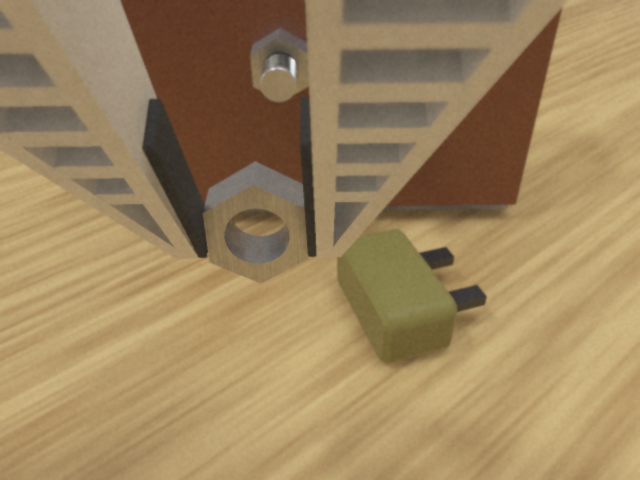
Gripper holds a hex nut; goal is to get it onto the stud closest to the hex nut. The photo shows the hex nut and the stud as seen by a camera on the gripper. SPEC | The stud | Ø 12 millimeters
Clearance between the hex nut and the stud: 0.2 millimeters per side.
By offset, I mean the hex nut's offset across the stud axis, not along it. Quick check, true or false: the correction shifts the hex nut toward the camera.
False

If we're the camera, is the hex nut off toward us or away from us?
toward us

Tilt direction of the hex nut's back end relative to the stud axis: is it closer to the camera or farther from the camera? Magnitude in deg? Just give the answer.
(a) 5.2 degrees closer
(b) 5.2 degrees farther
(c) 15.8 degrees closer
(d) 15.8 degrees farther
a

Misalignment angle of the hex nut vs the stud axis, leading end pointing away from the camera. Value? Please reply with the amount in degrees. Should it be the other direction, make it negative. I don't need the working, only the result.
+5.2
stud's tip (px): [278, 85]
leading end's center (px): [259, 210]
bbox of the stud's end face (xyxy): [260, 68, 296, 102]
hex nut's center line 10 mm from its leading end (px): [257, 236]
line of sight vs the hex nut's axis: 29.6 degrees
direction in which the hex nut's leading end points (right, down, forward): [-0.04, -0.54, 0.84]
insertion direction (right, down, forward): [0.00, -0.61, 0.79]
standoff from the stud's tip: 77 mm
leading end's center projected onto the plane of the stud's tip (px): [279, 70]
